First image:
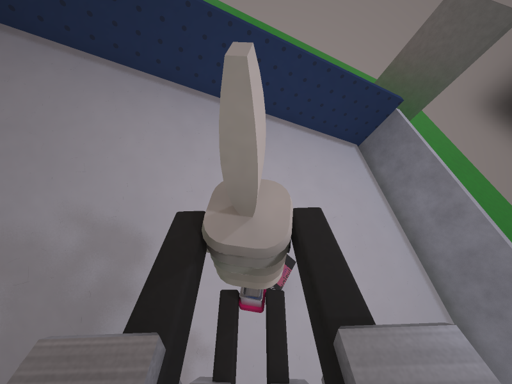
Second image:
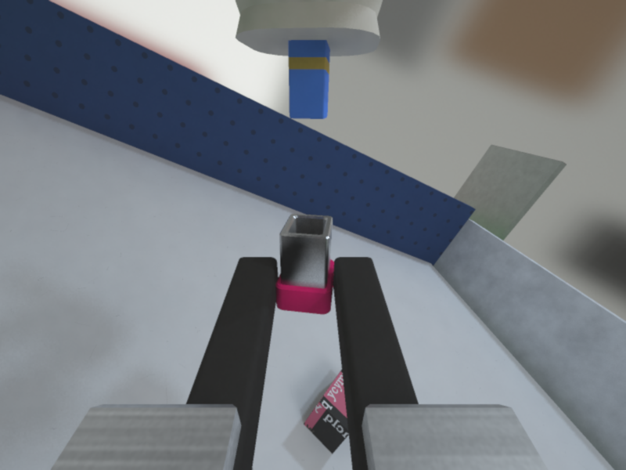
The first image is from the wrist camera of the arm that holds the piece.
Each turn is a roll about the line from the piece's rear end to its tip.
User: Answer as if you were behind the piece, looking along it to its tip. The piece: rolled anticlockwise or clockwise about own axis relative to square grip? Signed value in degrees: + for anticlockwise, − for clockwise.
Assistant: -11

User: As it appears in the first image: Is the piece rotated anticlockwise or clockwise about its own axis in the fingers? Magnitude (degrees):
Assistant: 11 degrees clockwise

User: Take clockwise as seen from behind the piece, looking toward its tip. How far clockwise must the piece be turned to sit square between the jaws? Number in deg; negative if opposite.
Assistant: -11
